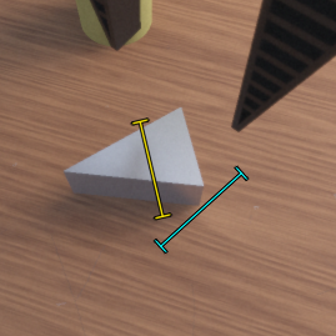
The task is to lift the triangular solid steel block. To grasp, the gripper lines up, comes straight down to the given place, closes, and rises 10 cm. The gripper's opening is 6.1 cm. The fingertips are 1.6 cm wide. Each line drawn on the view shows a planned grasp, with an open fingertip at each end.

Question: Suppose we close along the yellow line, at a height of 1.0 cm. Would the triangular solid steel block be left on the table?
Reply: No.
